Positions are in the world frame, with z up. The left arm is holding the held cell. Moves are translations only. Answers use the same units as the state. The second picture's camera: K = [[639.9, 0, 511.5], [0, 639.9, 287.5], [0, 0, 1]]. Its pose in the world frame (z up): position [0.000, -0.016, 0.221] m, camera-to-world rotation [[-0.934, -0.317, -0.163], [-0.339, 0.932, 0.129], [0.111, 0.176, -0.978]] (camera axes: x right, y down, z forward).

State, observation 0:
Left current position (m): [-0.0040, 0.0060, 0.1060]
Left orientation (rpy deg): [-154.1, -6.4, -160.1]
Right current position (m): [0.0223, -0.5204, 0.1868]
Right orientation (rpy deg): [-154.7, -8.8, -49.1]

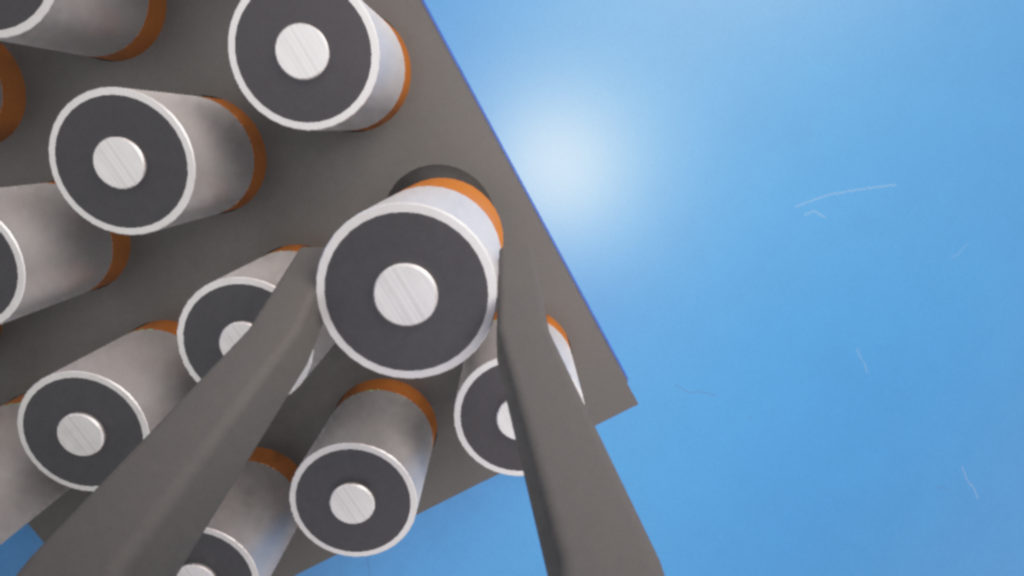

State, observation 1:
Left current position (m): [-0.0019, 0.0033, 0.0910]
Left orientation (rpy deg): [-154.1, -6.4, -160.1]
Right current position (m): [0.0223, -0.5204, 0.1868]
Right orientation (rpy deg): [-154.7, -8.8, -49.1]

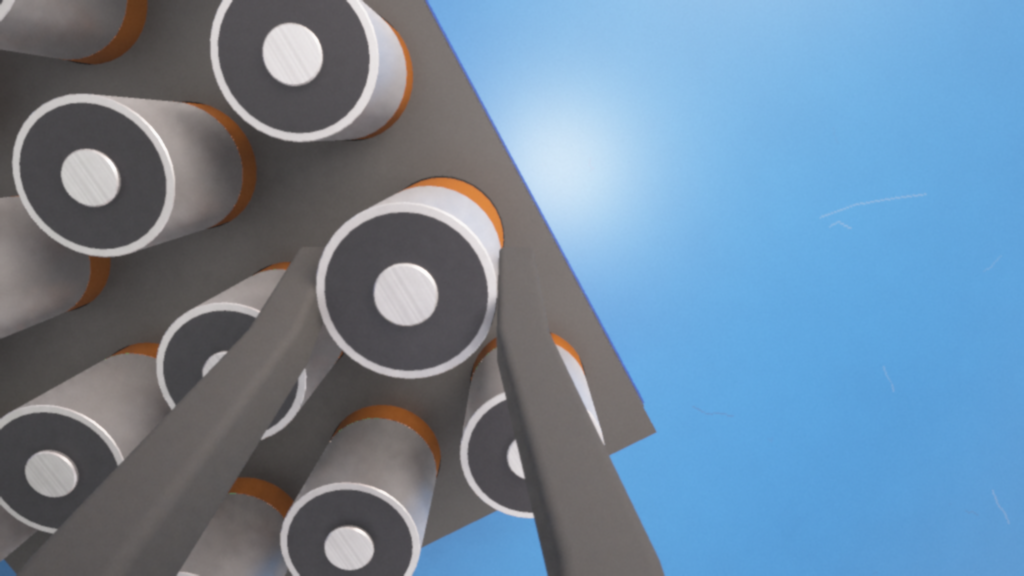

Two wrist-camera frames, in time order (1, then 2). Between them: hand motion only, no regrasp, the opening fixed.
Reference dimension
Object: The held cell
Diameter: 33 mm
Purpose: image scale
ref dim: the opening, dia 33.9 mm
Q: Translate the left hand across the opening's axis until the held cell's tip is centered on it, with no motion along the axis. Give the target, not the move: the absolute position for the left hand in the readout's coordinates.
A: [-0.0018, 0.0034, 0.0910]

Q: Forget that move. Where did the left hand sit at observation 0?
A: [-0.0040, 0.0060, 0.1060]
